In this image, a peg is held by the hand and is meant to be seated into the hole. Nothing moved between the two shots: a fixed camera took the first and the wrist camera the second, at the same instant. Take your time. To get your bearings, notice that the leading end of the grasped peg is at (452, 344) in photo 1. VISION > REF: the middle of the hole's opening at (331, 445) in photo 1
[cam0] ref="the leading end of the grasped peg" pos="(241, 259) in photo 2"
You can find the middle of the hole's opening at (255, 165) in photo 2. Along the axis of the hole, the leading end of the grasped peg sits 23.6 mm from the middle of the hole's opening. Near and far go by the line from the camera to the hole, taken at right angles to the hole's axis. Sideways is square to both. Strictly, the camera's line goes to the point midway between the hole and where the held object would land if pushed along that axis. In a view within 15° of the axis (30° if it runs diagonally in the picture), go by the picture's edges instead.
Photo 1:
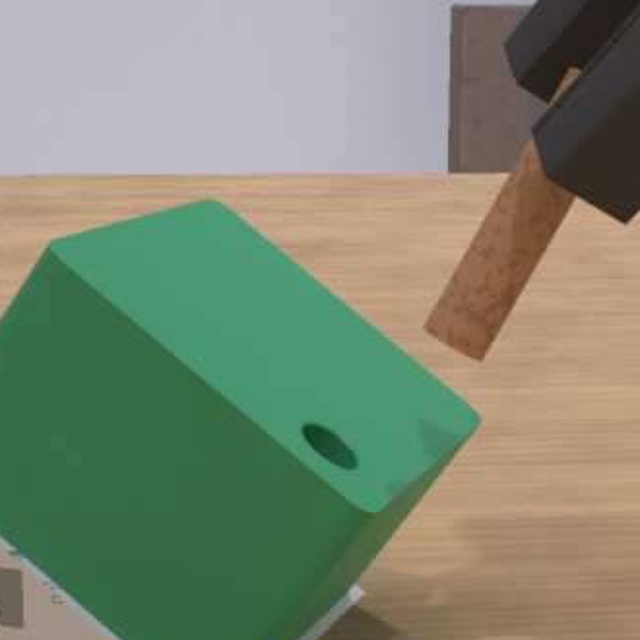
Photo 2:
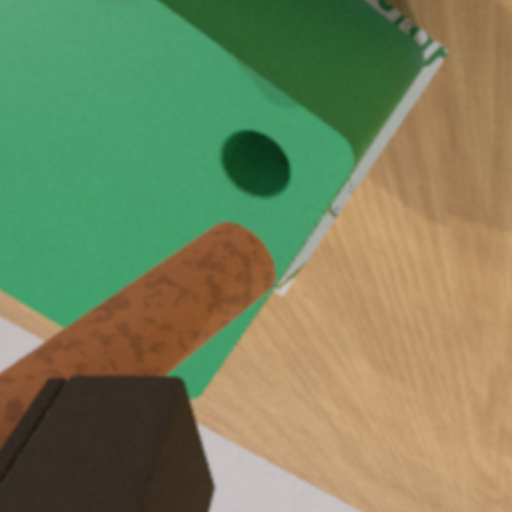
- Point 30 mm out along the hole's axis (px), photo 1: (462, 270)
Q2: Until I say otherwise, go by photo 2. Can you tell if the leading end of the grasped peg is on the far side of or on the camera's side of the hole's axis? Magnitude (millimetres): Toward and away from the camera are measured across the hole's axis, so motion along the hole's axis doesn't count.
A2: 6.1 mm to the camera's side
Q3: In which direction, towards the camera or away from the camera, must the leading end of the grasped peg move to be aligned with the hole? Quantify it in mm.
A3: 6.1 mm away
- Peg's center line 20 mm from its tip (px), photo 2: (101, 364)
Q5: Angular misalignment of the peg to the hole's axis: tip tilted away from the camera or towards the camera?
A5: Towards
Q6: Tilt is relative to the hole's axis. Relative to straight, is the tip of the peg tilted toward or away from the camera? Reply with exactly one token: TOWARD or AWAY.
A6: TOWARD
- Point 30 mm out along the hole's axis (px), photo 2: (141, 290)
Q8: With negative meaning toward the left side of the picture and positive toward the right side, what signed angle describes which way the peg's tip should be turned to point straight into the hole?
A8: -10°
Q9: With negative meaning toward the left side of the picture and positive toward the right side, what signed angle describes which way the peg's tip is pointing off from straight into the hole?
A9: +10°
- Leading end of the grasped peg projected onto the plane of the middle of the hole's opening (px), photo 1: (346, 482)
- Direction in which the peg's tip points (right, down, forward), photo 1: [-0.49, 0.86, 0.13]
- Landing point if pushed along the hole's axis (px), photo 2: (316, 164)
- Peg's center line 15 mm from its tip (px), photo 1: (512, 239)
